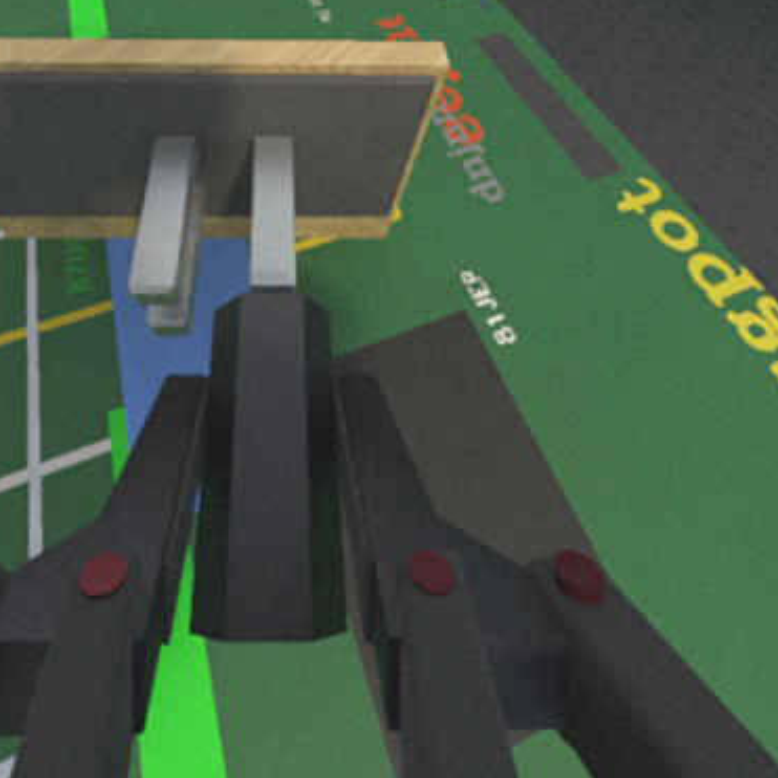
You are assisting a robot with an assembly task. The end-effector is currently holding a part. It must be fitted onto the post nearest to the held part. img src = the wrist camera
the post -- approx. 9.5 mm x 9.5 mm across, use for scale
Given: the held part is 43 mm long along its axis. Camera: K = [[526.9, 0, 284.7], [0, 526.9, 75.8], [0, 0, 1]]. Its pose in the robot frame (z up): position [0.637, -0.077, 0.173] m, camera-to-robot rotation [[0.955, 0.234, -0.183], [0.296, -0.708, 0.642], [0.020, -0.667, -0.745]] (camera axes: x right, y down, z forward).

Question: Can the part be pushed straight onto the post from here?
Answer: Not yet. Shift the part 7.1 mm away from the viewer. Then slide it straight on.
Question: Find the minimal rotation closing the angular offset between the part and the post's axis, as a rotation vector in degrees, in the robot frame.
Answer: [0, 0, 0]
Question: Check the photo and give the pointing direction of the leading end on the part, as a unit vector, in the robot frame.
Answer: [-0.30, 0.95, 0.00]
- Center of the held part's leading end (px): [271, 309]
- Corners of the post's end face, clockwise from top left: [252, 292], [292, 292], [290, 305], [253, 305]
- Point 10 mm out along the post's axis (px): [271, 352]
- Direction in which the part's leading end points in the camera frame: [-0.01, -0.75, 0.66]
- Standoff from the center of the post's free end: 4.4 mm
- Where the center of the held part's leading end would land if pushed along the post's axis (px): [272, 286]
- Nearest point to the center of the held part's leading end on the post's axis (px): [272, 321]
